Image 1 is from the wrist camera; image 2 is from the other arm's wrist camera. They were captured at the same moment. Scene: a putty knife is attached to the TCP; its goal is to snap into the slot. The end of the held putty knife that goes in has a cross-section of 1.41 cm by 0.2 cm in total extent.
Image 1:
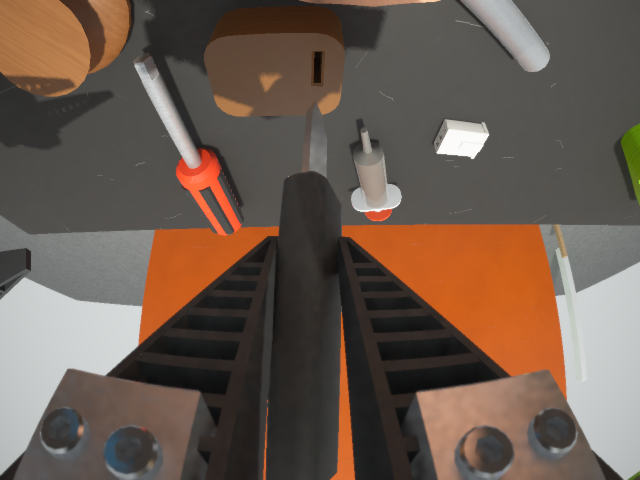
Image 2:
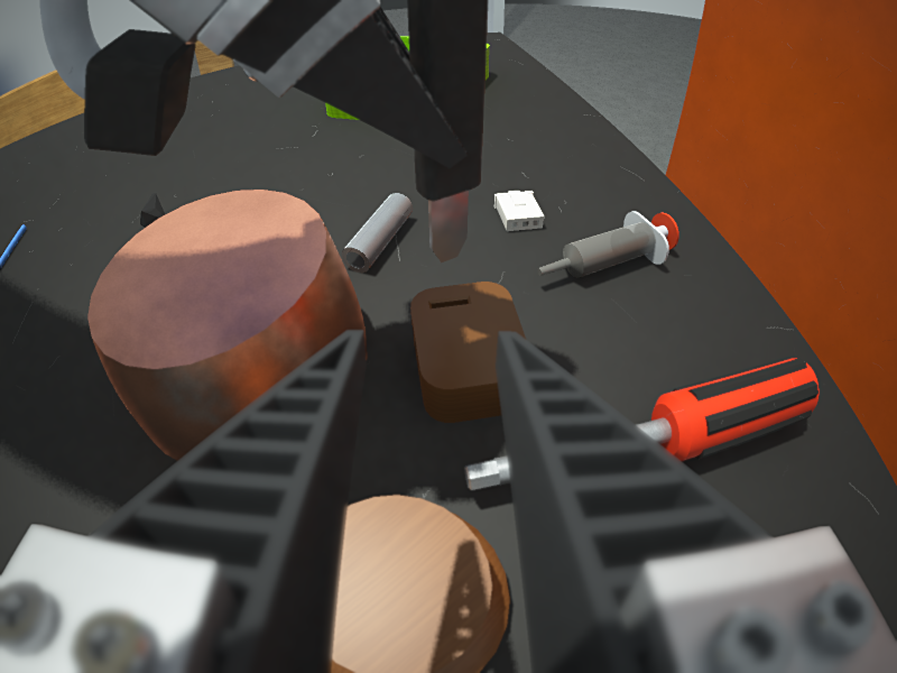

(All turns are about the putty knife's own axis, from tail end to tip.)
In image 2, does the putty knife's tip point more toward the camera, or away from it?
Away
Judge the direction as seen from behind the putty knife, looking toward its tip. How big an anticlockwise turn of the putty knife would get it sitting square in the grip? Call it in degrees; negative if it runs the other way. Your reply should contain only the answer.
-20
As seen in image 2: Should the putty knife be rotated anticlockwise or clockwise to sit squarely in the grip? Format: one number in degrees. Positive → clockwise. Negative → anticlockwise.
20
